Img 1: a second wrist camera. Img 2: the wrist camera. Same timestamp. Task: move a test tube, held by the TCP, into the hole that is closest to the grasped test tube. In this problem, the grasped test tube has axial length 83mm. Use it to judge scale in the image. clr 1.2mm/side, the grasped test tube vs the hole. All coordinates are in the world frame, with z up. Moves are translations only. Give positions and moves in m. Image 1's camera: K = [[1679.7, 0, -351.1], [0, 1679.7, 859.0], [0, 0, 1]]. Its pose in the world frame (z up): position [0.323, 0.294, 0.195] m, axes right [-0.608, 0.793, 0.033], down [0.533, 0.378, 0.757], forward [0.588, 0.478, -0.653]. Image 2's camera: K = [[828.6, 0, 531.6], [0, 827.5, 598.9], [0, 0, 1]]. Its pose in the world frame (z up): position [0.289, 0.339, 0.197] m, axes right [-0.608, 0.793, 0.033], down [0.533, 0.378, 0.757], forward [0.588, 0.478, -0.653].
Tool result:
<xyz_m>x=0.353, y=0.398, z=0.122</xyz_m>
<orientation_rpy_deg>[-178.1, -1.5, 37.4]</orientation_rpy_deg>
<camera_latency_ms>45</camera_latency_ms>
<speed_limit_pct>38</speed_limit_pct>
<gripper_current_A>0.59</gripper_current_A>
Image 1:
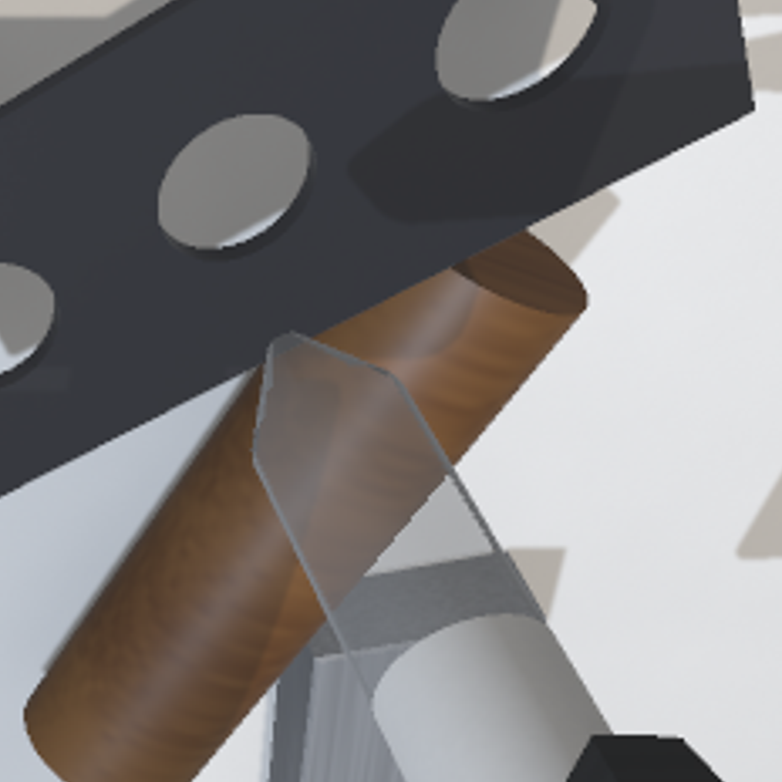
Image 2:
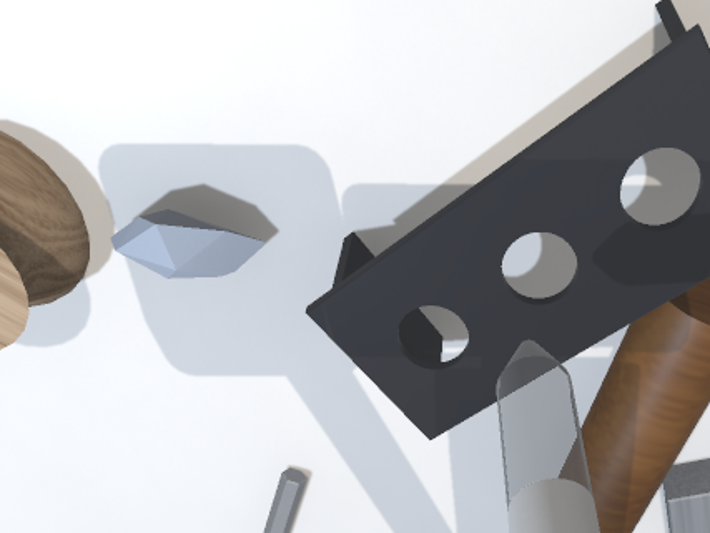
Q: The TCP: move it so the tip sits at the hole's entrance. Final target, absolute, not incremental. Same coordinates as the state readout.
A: x=0.351, y=0.401, z=0.094
